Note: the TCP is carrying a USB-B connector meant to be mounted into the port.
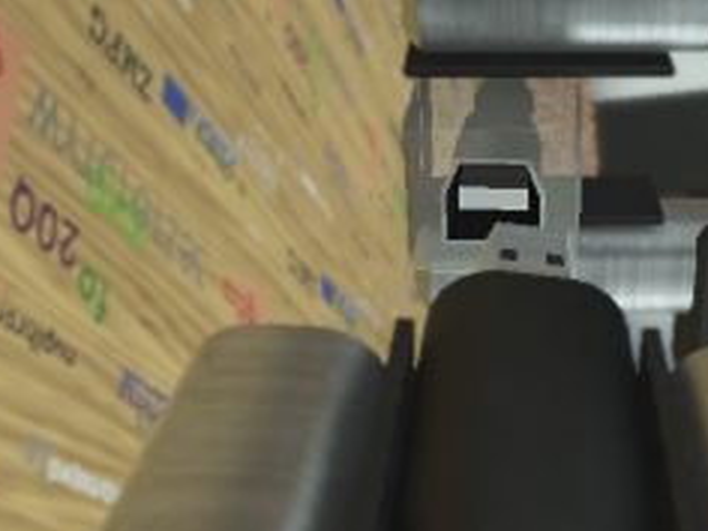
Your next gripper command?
Tilt the USB-B connector's back end 3.6° farther from the camera, pivoting on its tip. Roll it 6.8° counterclockwise, as seen from its back end. Shift the USB-B connector 3.3 mm left and 1.5 mm farther from the camera. Then guide it straight in.
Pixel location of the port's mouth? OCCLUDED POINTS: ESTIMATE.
[492, 202]
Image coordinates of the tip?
[525, 265]
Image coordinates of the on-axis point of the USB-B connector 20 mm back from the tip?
[525, 408]
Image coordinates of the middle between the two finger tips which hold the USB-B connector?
[525, 384]
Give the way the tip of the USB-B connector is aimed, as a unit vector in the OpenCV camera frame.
[-0.01, -0.42, 0.91]
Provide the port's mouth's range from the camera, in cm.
10.0 cm
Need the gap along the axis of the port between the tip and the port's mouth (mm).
13.1
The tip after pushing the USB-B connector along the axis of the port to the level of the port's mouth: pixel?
[529, 191]
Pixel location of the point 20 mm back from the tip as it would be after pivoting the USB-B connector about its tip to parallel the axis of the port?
[518, 423]
